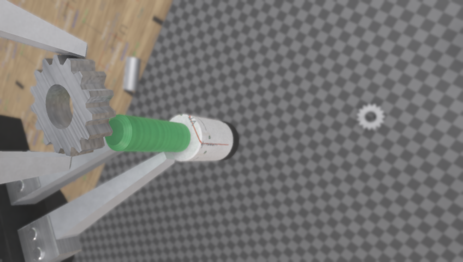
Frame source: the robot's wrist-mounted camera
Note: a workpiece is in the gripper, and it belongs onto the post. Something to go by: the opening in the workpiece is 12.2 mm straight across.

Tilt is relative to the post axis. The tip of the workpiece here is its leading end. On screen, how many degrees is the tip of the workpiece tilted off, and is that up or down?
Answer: 11.9°, up
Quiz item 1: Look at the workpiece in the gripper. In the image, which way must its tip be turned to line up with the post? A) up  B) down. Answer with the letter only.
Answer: B
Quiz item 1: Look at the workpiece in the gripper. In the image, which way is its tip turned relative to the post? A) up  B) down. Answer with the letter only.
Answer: A
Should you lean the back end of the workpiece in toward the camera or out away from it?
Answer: toward
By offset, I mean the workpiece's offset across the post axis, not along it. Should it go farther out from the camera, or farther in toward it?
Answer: Farther in toward the camera, 1.9 mm.
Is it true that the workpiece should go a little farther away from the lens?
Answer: No
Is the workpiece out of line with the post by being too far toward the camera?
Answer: No
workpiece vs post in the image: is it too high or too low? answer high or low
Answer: high
